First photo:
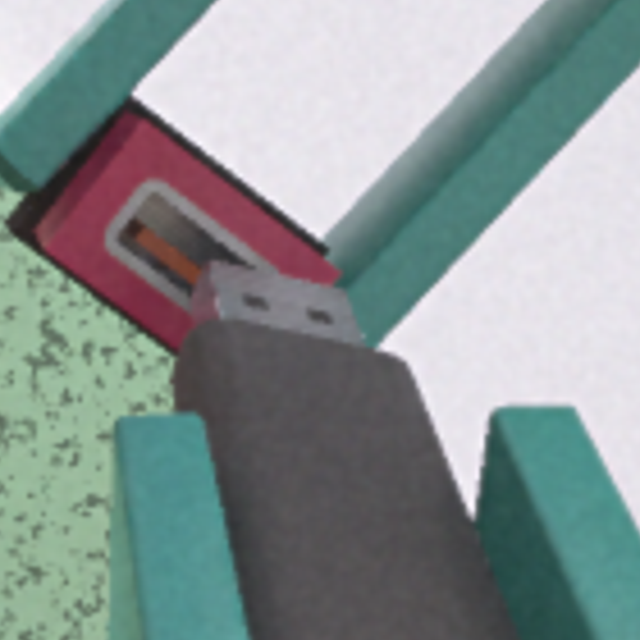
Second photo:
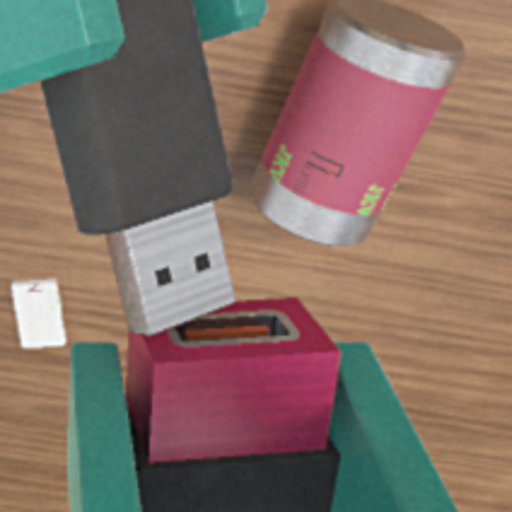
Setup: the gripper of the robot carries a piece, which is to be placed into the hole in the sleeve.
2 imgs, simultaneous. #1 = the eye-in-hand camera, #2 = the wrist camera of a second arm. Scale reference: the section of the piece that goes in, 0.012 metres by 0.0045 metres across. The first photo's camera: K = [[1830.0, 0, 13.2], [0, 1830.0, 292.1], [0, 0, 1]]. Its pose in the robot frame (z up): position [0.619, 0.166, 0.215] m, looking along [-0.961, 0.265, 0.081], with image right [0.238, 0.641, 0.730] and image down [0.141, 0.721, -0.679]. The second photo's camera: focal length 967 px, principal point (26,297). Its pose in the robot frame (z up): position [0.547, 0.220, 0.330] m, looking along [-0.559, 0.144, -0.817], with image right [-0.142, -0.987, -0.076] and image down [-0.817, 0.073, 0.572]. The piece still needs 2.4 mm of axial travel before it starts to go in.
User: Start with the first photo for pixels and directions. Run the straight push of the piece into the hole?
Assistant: Not yet. Swing the piece's back end 22.0° up in the image, pivoting on its tip. Turn it 23.2° clockwise, as seen from its back end. Move the piece 6 mm left and 3 mm up in the image. Then slide it straight in.
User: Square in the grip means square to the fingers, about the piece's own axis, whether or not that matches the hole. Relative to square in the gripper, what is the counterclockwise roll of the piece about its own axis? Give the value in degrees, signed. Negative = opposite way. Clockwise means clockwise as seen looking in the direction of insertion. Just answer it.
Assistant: -15.8
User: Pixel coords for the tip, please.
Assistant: (267,296)
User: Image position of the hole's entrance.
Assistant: (193,261)
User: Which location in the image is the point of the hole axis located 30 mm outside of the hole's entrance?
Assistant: (263,320)
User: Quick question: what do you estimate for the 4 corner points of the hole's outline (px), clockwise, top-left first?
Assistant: (152,189), (273,282), (234,331), (113,239)
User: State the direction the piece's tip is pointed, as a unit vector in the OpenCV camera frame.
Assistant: [-0.03, -0.51, 0.86]
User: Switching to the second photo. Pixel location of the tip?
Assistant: (182,318)
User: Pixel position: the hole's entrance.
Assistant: (230,328)
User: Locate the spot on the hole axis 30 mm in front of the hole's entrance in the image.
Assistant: (255,65)
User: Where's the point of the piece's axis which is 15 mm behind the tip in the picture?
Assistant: (151,187)
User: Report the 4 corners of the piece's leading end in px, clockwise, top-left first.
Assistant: (128,333), (212,301), (237,302), (150,336)
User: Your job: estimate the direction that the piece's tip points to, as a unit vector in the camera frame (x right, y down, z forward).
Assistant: [0.25, 0.95, 0.16]
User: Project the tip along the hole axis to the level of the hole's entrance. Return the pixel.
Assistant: (181,337)
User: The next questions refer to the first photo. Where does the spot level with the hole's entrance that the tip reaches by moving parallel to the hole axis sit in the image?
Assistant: (261,292)
